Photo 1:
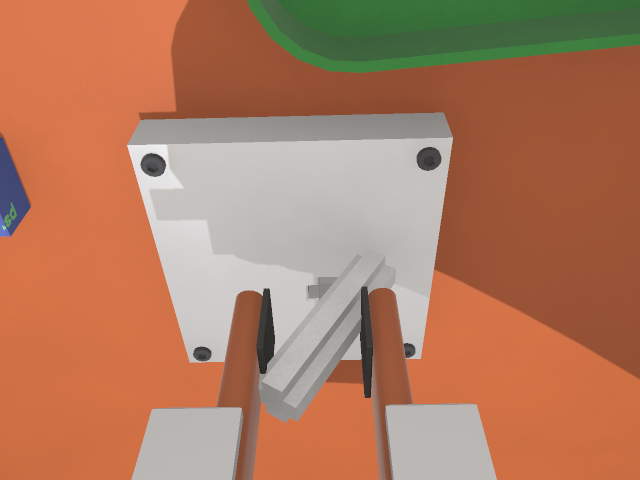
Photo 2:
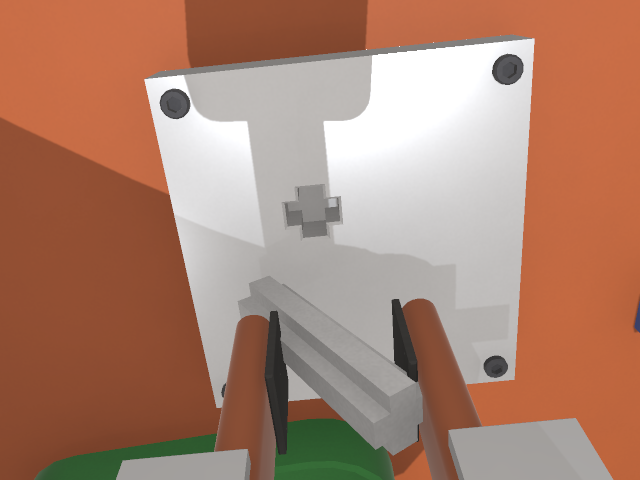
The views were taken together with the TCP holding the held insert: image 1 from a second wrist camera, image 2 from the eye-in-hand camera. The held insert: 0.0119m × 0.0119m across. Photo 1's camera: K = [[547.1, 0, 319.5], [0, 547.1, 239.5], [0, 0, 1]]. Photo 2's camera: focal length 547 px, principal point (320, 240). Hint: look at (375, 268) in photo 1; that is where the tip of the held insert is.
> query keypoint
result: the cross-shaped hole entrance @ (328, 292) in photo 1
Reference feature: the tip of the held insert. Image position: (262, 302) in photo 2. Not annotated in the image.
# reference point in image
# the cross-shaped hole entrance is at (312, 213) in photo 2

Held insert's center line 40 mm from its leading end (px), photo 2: (368, 389)
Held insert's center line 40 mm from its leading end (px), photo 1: (297, 371)
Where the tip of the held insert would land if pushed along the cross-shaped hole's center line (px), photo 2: (265, 285)
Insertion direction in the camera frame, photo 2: [-0.03, -0.40, 0.91]
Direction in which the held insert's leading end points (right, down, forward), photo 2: [-0.54, -0.29, 0.79]
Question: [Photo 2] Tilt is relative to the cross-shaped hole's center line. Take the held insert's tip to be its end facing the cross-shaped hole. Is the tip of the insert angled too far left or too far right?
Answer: Too far left
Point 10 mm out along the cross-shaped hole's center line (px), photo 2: (313, 230)
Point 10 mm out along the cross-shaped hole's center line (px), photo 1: (328, 317)
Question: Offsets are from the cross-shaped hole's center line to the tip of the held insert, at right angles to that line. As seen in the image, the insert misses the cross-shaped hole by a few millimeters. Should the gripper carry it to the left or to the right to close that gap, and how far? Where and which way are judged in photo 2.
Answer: To the right, 10.2 mm
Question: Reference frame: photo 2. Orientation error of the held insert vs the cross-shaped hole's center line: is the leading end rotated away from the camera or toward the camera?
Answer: Away
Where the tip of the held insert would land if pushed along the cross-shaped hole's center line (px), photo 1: (373, 249)
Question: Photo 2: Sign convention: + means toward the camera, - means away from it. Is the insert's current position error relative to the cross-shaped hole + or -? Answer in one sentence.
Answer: The error is -.
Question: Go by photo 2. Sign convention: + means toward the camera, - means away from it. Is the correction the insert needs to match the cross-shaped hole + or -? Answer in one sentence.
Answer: The correction is +.
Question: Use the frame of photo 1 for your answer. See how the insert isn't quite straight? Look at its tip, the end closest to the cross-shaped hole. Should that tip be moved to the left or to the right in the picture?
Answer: Left
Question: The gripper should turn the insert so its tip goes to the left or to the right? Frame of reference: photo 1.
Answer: So the tip goes to the left.
